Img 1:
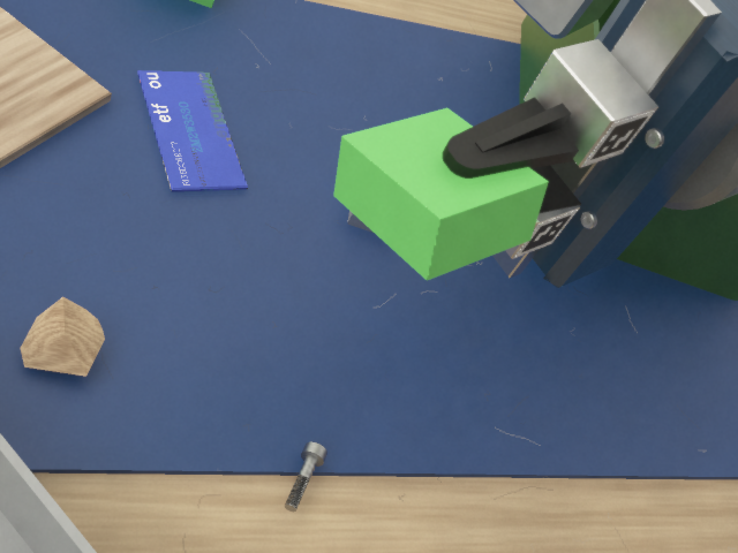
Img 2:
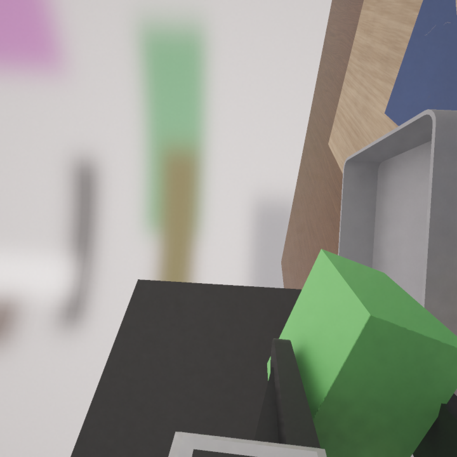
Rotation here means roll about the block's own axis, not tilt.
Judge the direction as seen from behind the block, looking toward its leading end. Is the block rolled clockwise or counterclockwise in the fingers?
Clockwise
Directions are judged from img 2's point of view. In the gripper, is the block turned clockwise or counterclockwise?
Clockwise
